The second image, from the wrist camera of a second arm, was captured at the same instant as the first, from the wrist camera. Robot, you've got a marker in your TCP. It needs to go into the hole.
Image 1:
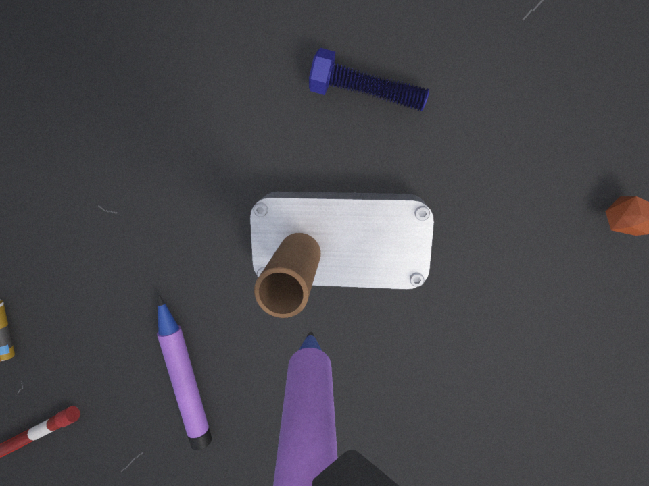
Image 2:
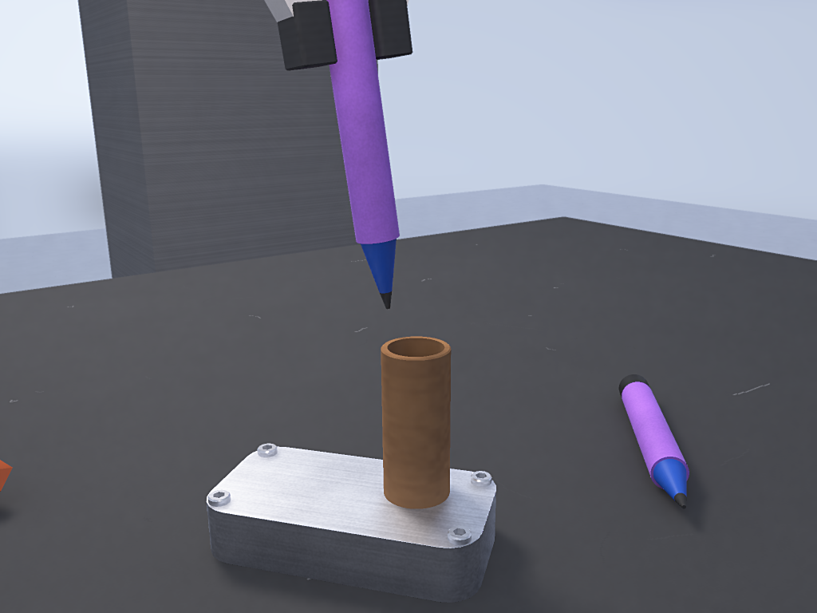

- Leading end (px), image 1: [310, 333]
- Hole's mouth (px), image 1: [280, 293]
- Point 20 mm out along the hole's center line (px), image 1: [268, 319]
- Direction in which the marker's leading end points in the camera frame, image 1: [-0.01, -0.25, 0.97]
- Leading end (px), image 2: [388, 308]
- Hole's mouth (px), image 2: [415, 347]
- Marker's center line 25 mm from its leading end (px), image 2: [376, 228]
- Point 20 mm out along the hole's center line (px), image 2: [415, 279]
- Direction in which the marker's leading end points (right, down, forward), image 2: [0.13, 0.95, 0.30]
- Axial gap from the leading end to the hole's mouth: 8 mm
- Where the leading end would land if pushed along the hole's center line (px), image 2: [388, 331]
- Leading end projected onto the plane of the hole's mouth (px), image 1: [313, 322]
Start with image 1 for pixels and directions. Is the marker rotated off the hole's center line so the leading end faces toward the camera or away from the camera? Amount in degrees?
5 degrees away
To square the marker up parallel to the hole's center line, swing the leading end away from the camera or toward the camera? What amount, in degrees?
5 degrees toward
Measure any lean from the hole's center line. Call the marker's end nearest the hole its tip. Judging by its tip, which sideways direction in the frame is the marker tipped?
Left
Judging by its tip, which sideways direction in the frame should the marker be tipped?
Right
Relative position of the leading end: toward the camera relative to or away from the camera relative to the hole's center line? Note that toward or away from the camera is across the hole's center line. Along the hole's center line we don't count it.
Away
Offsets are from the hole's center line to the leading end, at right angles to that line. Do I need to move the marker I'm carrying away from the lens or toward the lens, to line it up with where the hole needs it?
I need to move it toward the lens.
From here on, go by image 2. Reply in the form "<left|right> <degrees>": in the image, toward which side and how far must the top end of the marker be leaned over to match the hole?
right 7
